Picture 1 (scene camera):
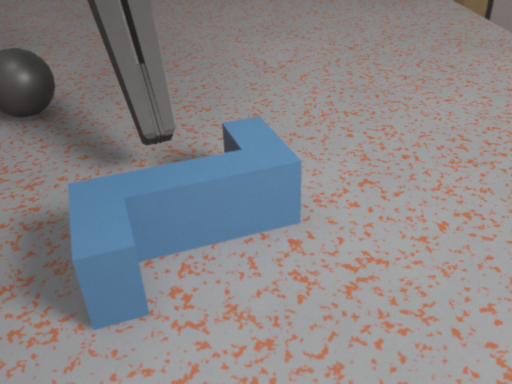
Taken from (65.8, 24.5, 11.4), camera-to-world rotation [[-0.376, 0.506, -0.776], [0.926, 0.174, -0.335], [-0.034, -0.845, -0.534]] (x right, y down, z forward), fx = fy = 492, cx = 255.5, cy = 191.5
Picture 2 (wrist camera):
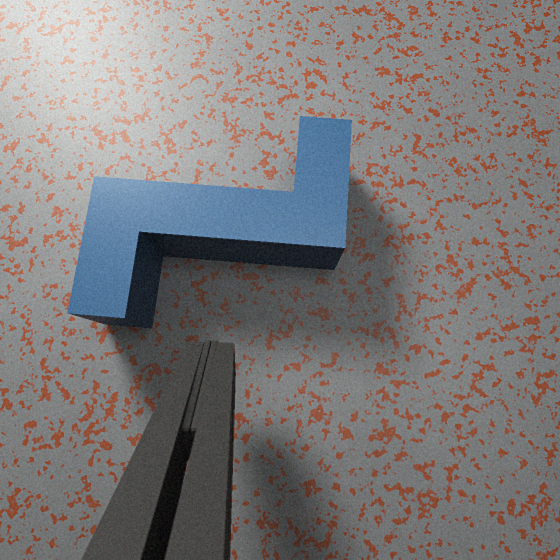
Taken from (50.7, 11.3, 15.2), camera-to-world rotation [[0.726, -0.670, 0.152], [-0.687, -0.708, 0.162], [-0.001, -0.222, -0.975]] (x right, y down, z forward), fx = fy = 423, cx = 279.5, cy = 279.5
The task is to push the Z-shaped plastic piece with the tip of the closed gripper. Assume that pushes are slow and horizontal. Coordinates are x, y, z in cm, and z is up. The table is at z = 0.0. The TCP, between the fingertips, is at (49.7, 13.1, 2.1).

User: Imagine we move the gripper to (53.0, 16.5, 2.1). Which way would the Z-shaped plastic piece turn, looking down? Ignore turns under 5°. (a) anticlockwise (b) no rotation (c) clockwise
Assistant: b

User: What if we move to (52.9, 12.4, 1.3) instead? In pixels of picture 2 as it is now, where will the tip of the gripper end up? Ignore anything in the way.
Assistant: (303, 306)

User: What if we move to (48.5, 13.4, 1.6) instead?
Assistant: (182, 375)
